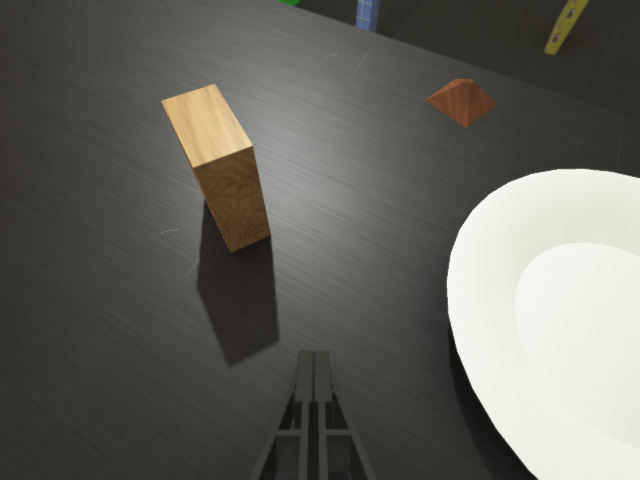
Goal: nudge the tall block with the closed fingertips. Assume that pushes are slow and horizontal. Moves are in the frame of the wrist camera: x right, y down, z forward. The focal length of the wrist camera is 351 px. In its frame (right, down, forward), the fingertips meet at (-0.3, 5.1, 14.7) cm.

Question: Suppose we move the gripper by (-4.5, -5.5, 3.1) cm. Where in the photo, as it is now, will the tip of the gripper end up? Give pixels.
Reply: (225, 232)

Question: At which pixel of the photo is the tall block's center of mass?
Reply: (223, 177)

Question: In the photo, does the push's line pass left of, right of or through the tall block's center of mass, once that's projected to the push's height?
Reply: Left of it

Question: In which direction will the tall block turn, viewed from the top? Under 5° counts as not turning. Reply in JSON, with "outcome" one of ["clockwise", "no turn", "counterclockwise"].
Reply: {"outcome": "clockwise"}

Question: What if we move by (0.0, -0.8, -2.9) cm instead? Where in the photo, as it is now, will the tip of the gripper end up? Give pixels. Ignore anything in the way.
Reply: (312, 367)

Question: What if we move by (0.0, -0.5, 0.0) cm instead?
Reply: (313, 349)
